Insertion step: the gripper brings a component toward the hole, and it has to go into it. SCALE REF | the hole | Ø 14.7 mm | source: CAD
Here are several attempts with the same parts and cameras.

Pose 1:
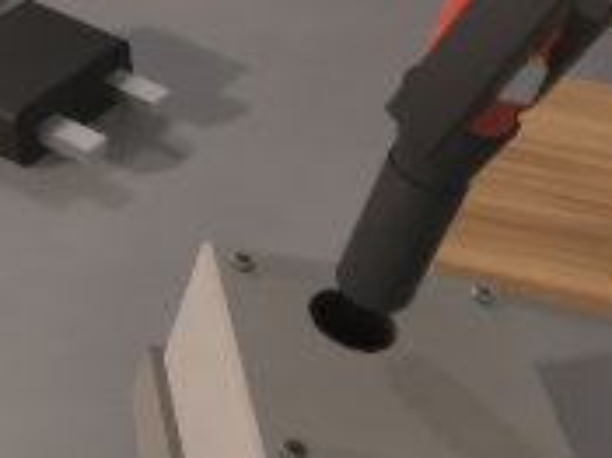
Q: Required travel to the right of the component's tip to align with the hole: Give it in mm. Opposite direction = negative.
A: -1
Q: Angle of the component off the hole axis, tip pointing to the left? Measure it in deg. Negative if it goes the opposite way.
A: 1
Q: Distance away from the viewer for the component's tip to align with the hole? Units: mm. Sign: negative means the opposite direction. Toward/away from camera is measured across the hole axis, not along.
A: 0
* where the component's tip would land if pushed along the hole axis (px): (356, 322)
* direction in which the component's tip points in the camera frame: [-0.35, 0.67, 0.65]

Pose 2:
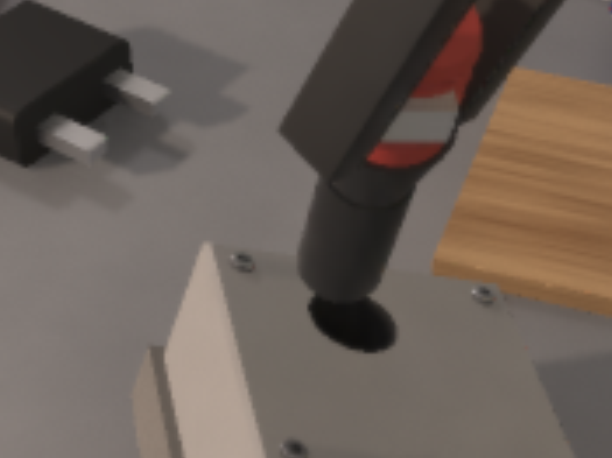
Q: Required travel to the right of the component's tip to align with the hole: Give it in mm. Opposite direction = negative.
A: 5
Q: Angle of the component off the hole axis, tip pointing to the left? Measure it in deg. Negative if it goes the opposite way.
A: -3
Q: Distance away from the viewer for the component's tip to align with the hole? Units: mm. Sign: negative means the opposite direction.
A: 11
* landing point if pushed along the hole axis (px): (306, 342)
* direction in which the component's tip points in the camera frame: [-0.18, 0.43, 0.89]

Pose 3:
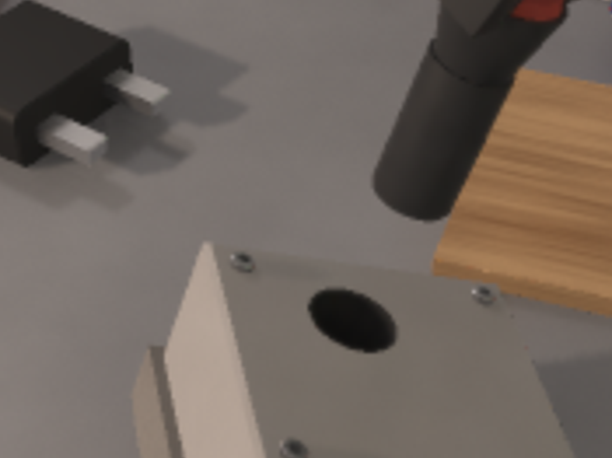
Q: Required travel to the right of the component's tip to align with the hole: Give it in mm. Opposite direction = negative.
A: 0
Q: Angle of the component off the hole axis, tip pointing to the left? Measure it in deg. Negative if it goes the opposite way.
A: 0
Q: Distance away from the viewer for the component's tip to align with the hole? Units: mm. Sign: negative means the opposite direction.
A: 0
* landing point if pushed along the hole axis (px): (353, 319)
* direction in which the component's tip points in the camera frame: [-0.34, 0.68, 0.66]
